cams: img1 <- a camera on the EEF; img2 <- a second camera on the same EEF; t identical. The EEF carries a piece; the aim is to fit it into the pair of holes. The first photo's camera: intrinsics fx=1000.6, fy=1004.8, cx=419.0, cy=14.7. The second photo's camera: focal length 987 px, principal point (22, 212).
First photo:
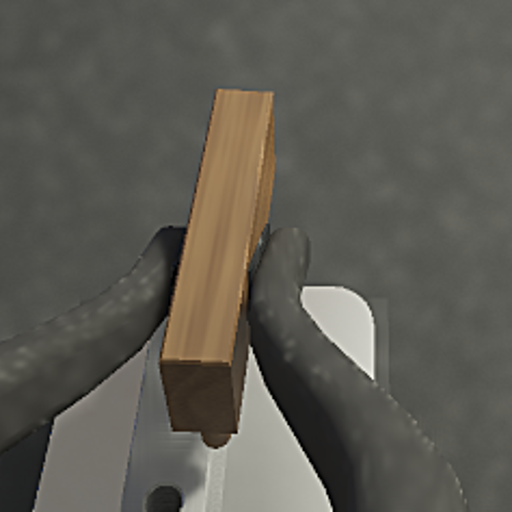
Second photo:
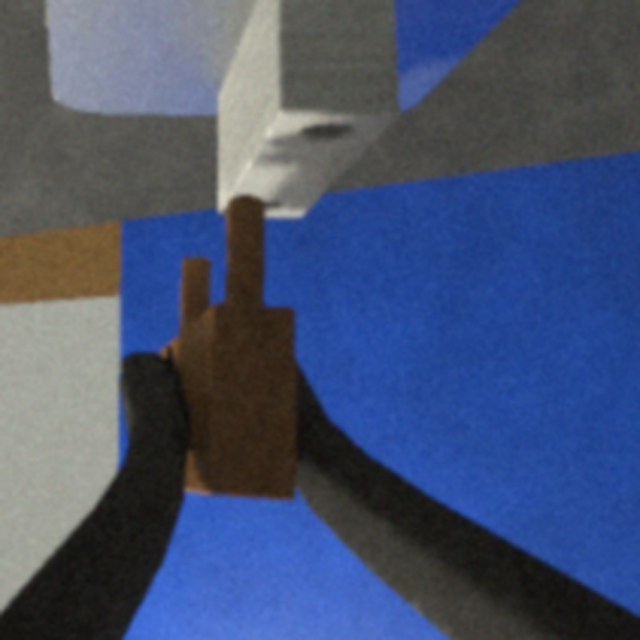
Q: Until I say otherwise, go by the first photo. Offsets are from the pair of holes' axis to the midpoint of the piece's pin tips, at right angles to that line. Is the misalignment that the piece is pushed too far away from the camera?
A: Yes

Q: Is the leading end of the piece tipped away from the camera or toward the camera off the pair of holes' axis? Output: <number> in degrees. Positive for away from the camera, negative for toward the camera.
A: 1.6

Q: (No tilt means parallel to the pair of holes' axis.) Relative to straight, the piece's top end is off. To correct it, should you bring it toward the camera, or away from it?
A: away

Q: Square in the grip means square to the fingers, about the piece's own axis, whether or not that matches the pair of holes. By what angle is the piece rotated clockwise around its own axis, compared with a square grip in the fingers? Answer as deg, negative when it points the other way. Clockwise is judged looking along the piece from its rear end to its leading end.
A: 0.0

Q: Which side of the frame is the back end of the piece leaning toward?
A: Right

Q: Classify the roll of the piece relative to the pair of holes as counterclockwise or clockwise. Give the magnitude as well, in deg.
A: Clockwise, 2.8°

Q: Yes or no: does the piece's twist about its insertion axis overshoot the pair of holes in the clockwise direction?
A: Yes
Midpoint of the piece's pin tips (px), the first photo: (233, 331)
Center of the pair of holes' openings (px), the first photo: (178, 393)
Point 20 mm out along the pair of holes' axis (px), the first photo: (164, 334)
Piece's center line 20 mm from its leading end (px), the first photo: (227, 269)
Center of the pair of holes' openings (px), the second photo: (293, 174)
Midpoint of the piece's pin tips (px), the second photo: (218, 231)
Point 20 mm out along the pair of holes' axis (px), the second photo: (297, 318)
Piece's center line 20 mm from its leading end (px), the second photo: (214, 370)
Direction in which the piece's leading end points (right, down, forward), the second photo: [0.07, -0.97, 0.25]
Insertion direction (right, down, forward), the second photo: [0.04, -0.97, 0.23]
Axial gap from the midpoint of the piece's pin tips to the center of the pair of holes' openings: 6.6 mm
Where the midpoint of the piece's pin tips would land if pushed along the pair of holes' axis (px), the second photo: (218, 187)
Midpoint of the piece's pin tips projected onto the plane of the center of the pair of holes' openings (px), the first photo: (236, 350)

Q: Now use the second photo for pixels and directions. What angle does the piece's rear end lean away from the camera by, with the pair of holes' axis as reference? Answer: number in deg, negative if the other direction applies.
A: -1.4

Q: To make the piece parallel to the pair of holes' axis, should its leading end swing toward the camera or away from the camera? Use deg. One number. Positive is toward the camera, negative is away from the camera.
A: 1.4
